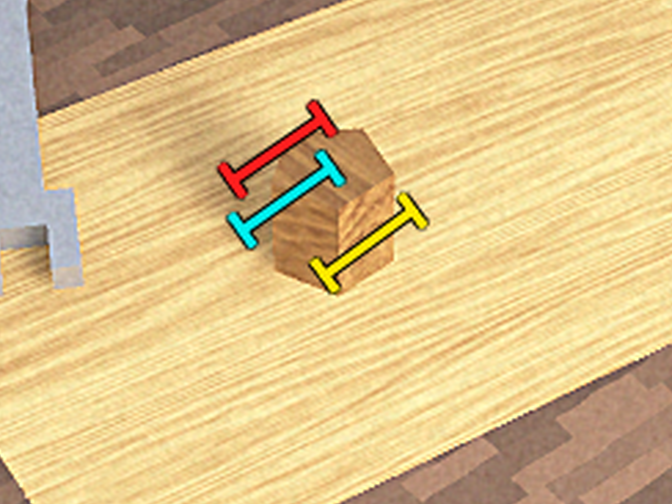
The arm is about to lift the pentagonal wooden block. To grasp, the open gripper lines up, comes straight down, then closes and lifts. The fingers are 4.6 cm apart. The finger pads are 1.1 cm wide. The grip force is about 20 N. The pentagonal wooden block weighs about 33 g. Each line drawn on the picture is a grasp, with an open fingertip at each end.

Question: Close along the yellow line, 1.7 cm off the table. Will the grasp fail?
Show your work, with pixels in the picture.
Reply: Open fingertips: [324, 275] and [412, 210]
Way in: clear.
The fingers overlap it by 2.6 cm from their tips.
Width at the pads: 3.0 cm
Once gripped, the pads press on it about 20° from head-on.
Weight: about 33 g
Center of mass: [331, 209], 1.8 cm horizontally from the middle of where it's gripped
The pads can hold that.
Answer: No.
